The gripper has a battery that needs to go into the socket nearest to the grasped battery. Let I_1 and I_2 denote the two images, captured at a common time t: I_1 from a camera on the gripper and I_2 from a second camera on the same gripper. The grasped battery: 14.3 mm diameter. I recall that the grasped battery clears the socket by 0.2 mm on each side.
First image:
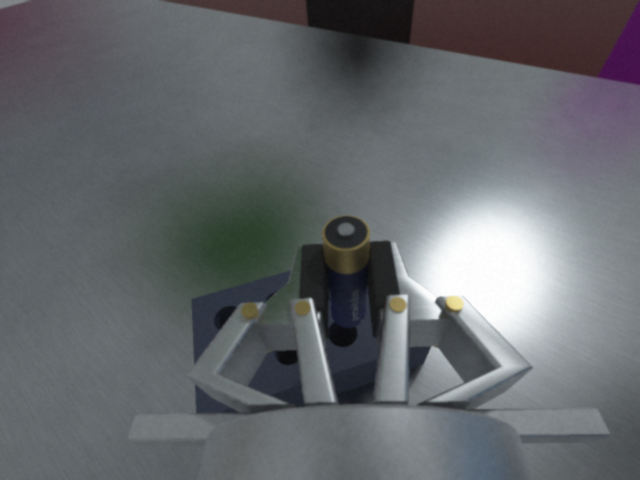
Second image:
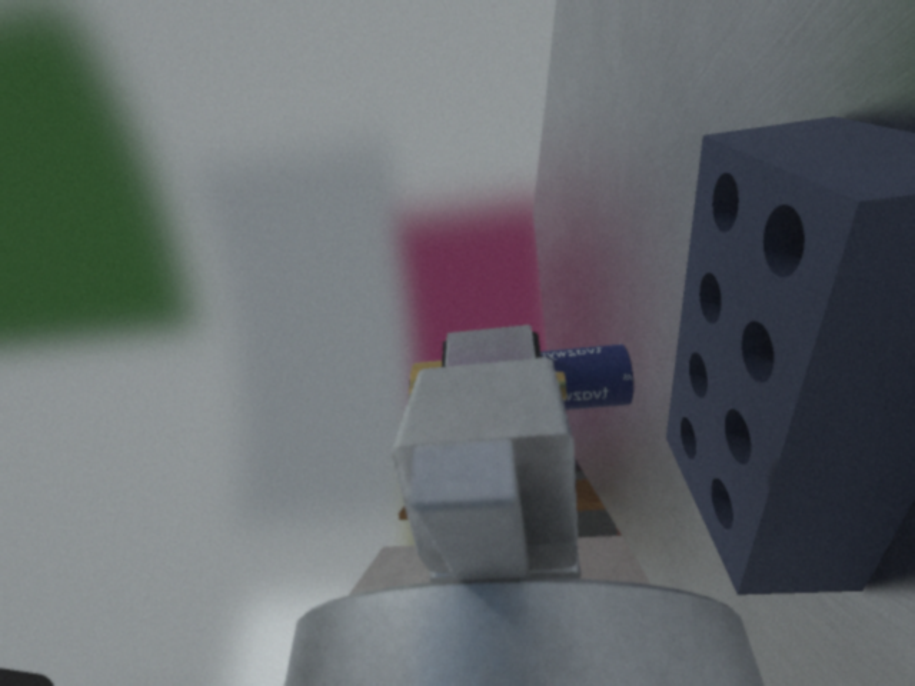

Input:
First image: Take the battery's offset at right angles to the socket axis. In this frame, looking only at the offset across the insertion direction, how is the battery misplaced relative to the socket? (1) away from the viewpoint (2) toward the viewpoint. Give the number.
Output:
2

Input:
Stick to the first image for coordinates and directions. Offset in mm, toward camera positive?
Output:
5 mm

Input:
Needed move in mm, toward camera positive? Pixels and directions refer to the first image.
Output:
-5 mm

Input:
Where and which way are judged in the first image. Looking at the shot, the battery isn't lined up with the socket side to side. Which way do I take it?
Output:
Left

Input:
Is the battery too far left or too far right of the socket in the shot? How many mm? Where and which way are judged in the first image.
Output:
Right, 3 mm

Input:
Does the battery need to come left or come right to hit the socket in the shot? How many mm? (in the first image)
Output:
Left, 3 mm
